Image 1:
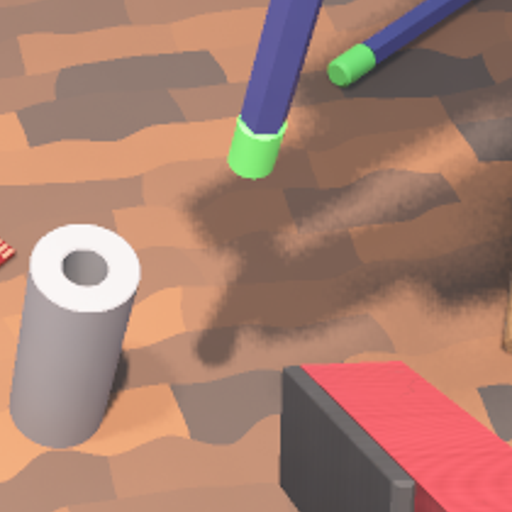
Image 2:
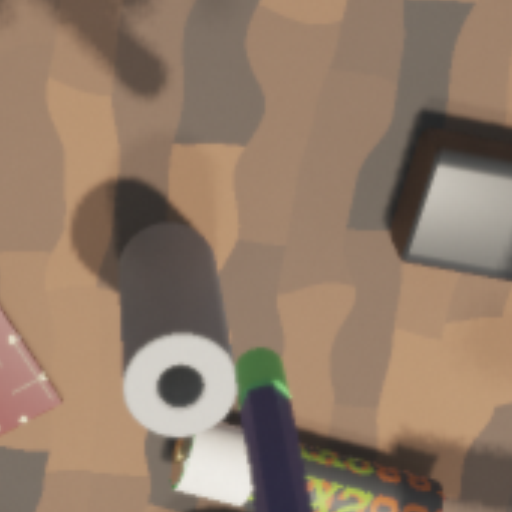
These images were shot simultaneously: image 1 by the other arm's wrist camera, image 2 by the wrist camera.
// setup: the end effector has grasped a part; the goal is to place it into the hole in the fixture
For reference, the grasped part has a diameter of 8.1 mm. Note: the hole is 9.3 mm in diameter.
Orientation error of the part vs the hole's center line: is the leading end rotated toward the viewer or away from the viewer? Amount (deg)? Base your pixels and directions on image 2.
2.2° toward
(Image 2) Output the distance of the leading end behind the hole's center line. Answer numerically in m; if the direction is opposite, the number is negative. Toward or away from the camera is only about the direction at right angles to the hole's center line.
-0.0204
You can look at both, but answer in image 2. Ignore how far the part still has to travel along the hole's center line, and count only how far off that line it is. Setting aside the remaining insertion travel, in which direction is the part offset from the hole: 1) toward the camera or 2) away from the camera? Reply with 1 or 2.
1
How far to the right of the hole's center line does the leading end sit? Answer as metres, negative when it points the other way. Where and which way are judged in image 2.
0.0142
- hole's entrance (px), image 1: (85, 266)
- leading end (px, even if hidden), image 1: (250, 164)
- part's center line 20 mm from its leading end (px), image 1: (272, 84)
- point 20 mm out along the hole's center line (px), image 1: (98, 202)
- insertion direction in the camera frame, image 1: [-0.02, 0.56, 0.83]
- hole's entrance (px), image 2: (180, 387)
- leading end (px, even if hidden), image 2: (258, 366)
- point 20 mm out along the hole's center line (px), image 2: (186, 439)
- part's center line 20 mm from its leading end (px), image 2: (269, 432)
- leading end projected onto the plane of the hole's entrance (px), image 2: (239, 276)
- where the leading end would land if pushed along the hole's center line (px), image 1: (209, 283)
